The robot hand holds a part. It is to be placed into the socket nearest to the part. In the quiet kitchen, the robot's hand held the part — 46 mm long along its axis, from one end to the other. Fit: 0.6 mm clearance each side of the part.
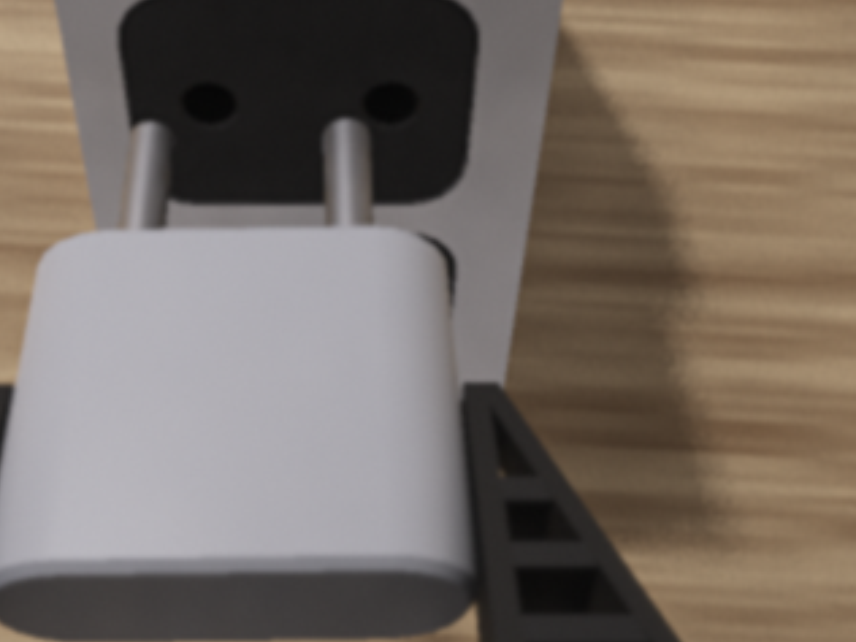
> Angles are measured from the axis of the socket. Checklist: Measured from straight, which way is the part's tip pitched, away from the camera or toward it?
The tip is pitched 7° toward the camera.
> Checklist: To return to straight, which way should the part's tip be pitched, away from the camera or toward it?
The tip should be pitched 7° away from the camera.
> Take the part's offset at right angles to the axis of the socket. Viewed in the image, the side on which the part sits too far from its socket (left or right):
Left
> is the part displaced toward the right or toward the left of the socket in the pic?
toward the left
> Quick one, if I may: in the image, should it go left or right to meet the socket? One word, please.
right
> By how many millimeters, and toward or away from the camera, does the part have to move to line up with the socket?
3 mm away from the camera.
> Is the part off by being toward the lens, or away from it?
Toward the lens, 3 mm.
